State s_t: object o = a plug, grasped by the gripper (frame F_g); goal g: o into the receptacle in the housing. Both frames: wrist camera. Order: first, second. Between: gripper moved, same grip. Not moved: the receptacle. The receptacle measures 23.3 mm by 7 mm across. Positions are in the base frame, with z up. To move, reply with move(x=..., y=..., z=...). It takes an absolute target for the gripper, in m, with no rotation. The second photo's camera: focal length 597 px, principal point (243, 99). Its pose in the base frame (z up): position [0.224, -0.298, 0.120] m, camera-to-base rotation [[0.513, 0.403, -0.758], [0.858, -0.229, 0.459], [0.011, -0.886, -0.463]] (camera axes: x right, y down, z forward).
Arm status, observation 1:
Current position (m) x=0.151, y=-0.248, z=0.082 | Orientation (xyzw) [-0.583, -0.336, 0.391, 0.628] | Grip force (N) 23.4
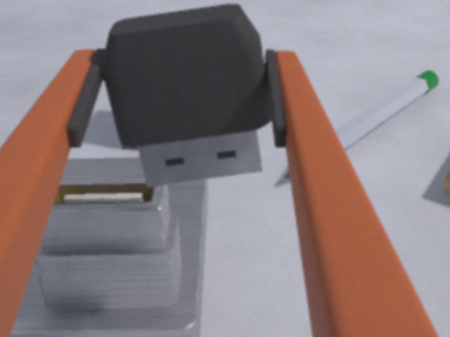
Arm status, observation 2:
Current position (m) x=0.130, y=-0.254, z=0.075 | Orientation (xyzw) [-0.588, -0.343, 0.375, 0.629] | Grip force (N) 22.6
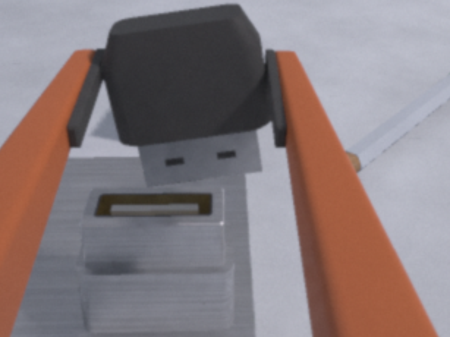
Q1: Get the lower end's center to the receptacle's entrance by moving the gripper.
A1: move(x=0.122, y=-0.262, z=0.065)
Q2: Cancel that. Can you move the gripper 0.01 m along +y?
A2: move(x=0.130, y=-0.244, z=0.075)
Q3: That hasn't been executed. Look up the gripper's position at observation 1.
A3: x=0.151, y=-0.248, z=0.082
